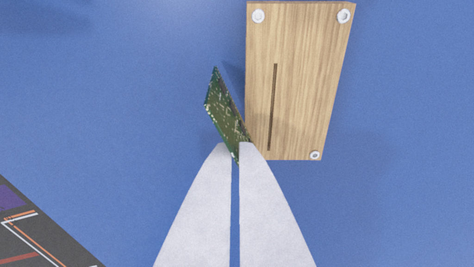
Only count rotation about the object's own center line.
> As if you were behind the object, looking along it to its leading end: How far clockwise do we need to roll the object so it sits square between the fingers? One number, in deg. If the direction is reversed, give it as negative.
24
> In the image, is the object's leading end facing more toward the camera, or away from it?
Away
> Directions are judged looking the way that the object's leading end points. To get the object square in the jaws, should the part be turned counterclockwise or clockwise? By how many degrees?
Clockwise, 24°
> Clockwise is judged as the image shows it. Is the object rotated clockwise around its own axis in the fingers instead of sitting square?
No
